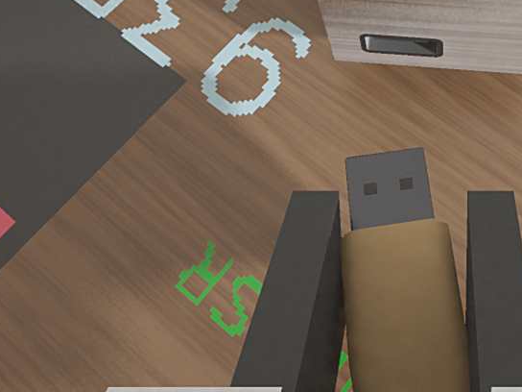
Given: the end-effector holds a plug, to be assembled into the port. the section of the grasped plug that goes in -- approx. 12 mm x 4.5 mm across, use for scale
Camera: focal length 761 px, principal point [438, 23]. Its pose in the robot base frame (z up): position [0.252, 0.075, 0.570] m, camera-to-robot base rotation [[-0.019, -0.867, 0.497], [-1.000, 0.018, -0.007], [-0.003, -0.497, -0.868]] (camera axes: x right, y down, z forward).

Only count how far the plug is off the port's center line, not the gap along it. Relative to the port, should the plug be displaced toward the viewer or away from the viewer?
Away from the viewer

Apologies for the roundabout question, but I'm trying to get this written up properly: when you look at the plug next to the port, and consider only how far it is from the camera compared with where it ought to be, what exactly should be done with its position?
Move it farther from the camera

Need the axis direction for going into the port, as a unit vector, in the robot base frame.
[0.99, -0.10, 0.00]

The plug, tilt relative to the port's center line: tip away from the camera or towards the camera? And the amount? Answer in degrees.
Away, 8°

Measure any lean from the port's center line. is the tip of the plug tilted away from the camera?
yes

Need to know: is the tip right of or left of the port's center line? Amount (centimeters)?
Left, 0.05 cm

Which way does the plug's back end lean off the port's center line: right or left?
Right

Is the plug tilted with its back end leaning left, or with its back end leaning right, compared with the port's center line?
Right

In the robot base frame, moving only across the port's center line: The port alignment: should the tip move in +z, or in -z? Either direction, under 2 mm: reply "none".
-z

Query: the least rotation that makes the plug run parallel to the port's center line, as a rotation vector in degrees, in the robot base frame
[-1, -6, -13]

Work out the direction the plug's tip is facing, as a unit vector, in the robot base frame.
[0.99, 0.13, -0.11]
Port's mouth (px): [401, 45]
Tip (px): [384, 158]
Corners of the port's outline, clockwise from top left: [364, 36], [437, 41], [437, 54], [367, 49]
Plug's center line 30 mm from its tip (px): [410, 365]
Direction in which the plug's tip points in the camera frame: [-0.15, -0.80, 0.58]
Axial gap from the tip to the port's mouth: 2.16 cm
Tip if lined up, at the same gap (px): [387, 166]
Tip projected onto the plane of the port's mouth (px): [400, 35]
